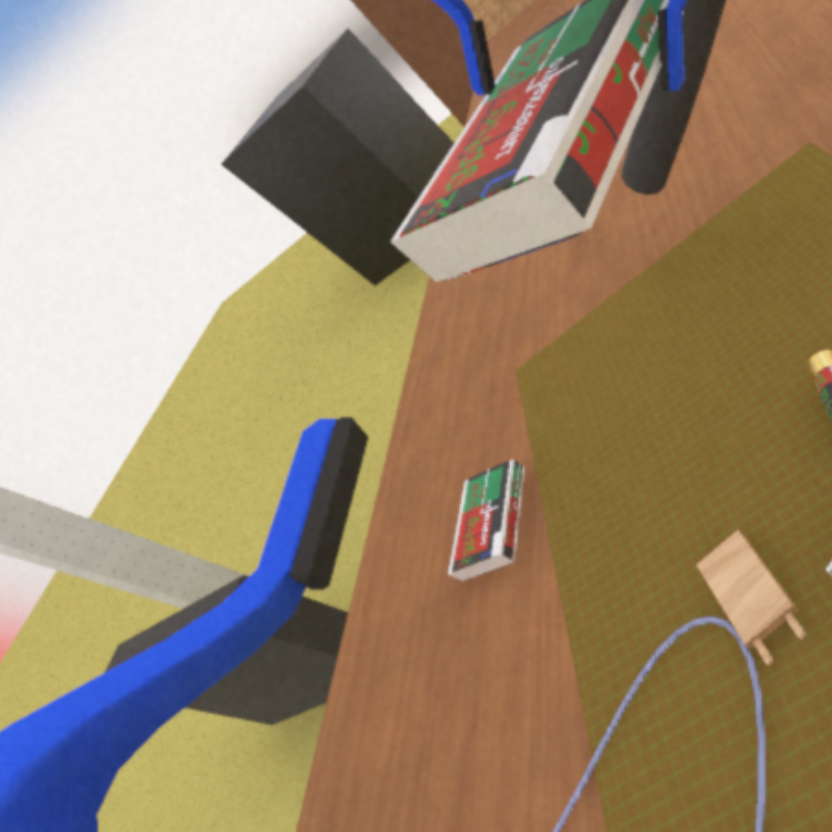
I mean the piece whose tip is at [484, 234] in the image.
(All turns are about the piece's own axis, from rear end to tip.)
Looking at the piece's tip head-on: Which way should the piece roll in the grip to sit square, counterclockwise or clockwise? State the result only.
clockwise
